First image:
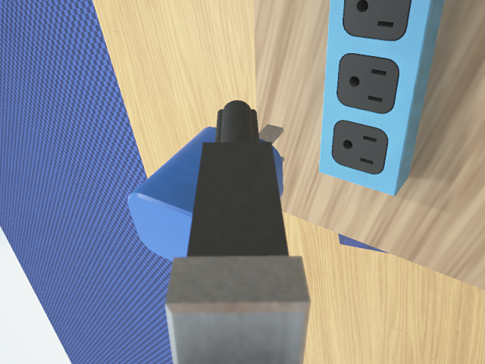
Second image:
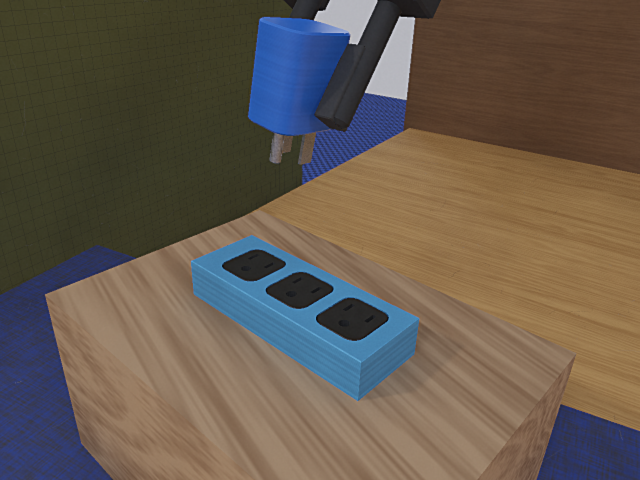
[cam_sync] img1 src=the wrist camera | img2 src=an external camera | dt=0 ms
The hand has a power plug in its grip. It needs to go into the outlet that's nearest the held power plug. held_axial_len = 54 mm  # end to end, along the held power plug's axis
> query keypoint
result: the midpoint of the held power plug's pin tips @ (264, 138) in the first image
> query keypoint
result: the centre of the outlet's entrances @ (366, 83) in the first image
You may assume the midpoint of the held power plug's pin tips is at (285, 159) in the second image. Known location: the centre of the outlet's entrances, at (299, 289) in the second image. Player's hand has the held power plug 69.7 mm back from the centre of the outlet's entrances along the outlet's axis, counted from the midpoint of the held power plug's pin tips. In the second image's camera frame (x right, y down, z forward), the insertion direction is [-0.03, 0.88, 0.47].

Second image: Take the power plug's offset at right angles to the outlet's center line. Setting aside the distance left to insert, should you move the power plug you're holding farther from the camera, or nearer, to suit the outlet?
Farther
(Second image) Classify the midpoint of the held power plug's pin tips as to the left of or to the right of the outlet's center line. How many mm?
7 mm left
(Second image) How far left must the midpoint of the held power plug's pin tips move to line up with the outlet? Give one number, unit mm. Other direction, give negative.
-7
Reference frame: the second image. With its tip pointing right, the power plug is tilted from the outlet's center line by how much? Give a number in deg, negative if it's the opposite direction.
-8
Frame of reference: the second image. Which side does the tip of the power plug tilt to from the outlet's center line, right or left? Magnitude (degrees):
8° left
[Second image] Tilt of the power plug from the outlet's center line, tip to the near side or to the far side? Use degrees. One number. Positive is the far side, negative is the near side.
+1
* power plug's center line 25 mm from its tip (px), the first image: (227, 178)
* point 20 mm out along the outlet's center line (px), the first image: (347, 98)
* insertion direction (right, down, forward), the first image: [0.58, -0.46, 0.67]
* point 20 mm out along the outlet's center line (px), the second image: (300, 253)
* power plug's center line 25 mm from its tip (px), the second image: (294, 101)
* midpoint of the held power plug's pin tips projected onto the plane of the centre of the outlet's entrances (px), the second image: (285, 297)
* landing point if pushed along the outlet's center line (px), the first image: (345, 80)
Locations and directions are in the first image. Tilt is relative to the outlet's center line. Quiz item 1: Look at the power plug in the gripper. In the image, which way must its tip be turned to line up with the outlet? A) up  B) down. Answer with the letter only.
B
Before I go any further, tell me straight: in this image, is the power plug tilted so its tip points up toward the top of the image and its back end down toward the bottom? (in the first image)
Yes
